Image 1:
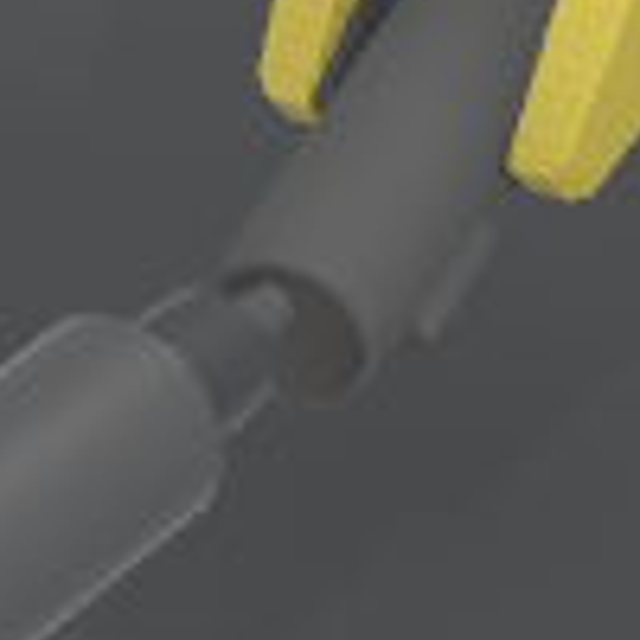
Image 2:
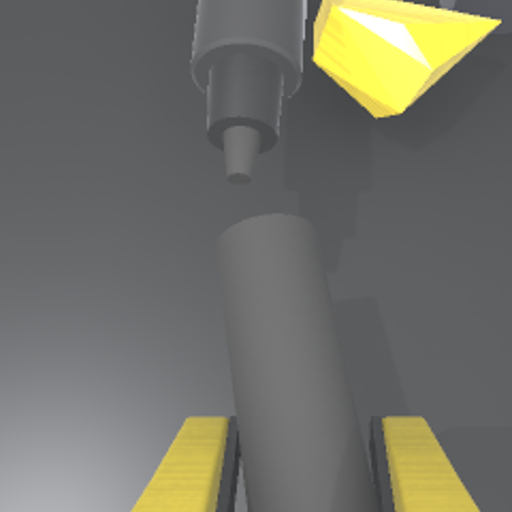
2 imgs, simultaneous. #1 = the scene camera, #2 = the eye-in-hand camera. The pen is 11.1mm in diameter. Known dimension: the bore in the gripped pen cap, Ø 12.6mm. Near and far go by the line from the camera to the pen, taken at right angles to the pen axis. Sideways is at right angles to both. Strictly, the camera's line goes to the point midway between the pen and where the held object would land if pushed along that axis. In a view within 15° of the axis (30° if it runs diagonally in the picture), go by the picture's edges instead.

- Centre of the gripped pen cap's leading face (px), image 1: [286, 335]
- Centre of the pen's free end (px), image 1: [274, 305]
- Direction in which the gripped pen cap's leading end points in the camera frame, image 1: [-0.38, 0.59, -0.71]
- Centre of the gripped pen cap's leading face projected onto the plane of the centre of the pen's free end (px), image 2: [268, 203]
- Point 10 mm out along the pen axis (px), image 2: [234, 245]
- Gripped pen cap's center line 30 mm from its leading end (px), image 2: [303, 452]
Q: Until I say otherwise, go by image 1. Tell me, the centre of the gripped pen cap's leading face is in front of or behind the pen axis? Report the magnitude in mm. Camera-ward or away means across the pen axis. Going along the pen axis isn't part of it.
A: Behind, 8 mm
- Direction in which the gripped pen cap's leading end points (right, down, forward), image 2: [-0.18, -0.83, 0.53]
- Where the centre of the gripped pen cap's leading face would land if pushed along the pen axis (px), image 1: [238, 372]
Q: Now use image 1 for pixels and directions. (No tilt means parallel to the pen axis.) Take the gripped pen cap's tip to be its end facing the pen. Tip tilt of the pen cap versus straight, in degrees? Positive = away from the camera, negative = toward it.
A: -3°
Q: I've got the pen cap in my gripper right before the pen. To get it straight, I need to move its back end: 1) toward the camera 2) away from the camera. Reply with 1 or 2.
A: 1
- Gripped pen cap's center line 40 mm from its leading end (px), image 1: [485, 34]
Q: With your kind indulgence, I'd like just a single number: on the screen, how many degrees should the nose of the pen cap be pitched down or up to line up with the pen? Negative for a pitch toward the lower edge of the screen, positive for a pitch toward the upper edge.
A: +13°
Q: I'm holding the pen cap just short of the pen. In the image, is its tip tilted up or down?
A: Down
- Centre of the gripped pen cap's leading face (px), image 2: [266, 241]
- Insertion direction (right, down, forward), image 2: [0.02, -0.90, 0.43]
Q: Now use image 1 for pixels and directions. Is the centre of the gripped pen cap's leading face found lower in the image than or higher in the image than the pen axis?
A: Lower
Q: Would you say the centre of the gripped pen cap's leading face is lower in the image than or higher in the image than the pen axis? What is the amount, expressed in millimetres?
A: Lower, 2 mm
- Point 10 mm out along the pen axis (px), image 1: [352, 244]
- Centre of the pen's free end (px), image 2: [239, 179]
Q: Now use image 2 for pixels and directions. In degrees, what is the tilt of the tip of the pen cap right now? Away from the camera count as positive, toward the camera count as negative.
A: +9°
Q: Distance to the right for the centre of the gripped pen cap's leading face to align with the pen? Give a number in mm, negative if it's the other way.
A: -4
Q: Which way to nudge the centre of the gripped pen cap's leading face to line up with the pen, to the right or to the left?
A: Left
